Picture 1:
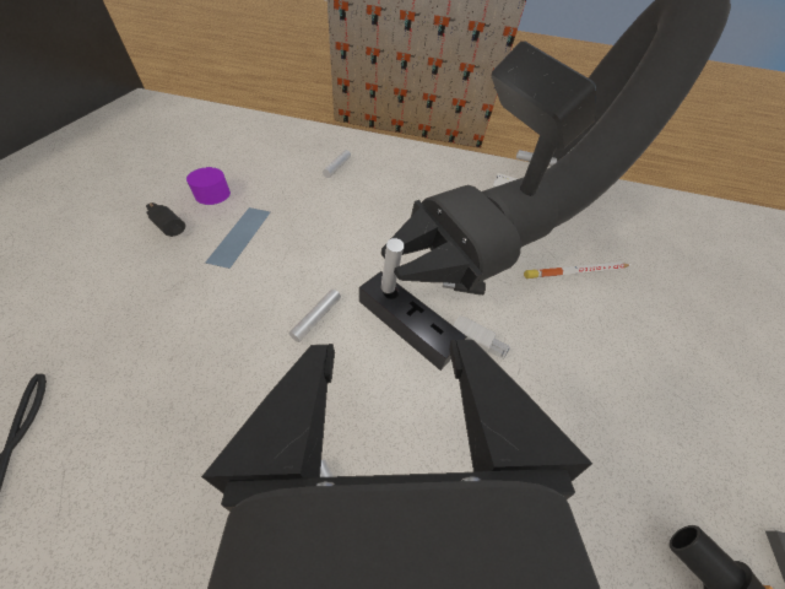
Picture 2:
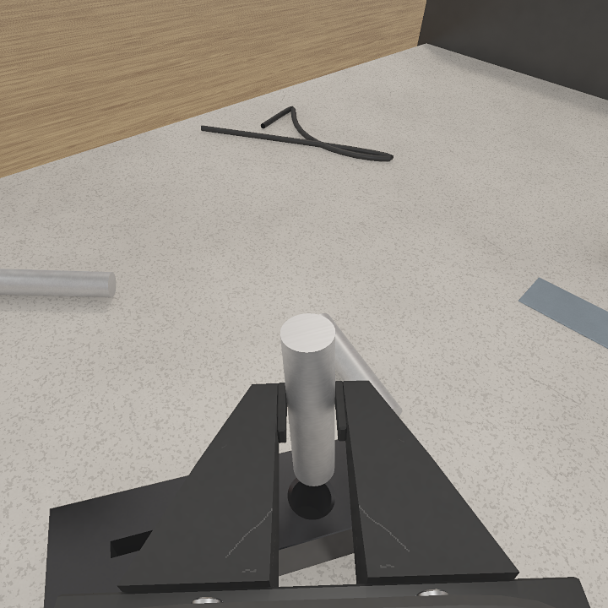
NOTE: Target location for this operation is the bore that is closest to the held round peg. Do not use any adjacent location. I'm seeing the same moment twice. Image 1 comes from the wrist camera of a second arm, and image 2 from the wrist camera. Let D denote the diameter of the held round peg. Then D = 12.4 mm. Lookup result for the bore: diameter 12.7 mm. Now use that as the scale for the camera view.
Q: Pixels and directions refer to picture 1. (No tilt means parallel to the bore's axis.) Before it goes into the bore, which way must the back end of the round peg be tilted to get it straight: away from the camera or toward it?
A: The back end must be tilted 6° away from the camera.

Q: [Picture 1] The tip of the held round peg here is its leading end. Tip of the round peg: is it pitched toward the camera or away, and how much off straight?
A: Away, 6°

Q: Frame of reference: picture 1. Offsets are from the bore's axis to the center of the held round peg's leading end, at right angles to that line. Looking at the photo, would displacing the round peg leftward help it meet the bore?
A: No

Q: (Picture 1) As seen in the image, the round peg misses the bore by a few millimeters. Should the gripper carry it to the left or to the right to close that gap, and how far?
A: To the right, 3.3 mm

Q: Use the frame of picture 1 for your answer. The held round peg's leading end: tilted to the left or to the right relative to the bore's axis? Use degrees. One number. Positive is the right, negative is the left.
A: -2

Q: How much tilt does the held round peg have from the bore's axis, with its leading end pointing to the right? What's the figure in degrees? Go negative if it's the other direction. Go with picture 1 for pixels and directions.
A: -2

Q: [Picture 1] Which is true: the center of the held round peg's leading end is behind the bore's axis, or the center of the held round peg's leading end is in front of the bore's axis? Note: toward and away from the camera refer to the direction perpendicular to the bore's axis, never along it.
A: In front

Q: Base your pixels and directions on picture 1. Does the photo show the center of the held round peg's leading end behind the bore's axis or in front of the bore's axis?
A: In front
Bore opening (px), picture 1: (391, 292)
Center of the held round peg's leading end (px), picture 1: (388, 287)
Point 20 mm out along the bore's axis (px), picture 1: (393, 278)
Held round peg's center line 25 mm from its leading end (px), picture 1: (390, 270)
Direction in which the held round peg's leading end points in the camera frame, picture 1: [-0.09, 0.52, 0.85]
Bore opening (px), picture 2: (311, 495)
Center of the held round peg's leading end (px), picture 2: (314, 466)
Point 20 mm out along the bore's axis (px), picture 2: (317, 463)
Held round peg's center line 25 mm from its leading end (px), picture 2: (311, 417)
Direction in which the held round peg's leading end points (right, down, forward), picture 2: [0.04, 0.75, 0.66]
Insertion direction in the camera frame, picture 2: [-0.07, 0.72, 0.69]
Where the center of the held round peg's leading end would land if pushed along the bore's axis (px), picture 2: (311, 483)
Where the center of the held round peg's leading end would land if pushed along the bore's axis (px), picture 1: (387, 294)

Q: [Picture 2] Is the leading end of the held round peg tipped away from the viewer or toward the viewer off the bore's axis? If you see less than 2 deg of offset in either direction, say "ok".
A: ok
